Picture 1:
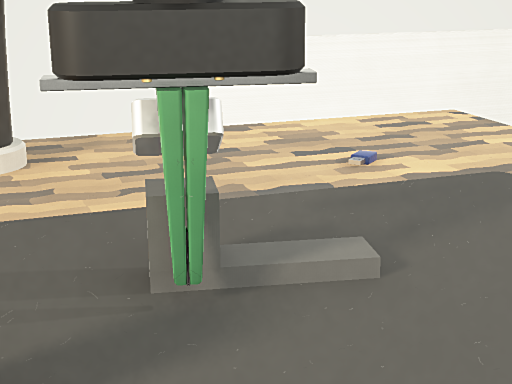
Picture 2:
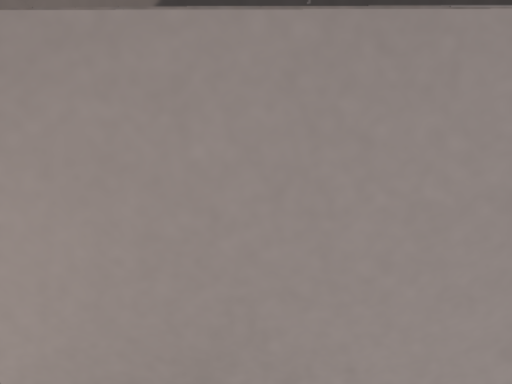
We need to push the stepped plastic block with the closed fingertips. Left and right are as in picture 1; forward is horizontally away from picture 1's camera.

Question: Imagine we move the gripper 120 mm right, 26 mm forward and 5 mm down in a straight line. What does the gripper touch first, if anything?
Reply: Nothing
